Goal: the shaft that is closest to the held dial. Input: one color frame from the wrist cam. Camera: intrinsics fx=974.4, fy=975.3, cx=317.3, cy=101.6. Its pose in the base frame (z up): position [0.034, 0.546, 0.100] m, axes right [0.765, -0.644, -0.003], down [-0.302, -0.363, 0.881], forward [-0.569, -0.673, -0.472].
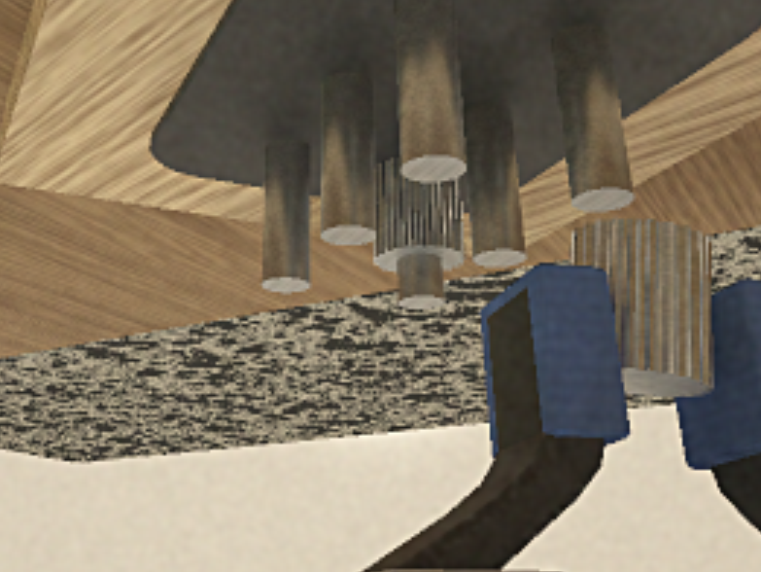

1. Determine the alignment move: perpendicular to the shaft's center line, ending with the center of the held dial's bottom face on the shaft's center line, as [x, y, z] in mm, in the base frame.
[-5.6, -3.6, 0.0]
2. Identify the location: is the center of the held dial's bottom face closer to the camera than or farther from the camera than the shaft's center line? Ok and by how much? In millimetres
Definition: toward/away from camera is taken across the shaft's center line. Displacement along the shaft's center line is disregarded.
5.4 mm closer
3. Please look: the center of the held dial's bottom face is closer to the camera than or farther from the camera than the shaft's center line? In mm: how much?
5.4 mm closer
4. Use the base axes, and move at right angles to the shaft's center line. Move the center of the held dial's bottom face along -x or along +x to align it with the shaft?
-x
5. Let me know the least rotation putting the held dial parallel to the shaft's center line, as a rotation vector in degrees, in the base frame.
[3, 9, 0]
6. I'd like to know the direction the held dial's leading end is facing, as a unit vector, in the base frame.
[0.15, -0.05, -0.99]
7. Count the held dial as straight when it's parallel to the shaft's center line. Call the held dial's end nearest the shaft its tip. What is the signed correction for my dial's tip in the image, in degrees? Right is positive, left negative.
-9°
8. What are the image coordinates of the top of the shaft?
(602, 200)
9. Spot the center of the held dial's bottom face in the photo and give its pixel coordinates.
(639, 240)
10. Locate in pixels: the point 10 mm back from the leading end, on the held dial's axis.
(638, 317)
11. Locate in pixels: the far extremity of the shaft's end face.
(604, 211)
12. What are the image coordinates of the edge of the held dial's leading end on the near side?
(636, 219)
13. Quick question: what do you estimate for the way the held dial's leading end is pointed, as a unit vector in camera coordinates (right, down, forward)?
[0.15, -0.90, 0.41]
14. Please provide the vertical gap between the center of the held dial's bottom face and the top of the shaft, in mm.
8.1
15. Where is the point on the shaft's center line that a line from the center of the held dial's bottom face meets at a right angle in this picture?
(611, 256)
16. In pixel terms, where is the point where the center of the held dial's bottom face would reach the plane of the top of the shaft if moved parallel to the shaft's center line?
(629, 181)
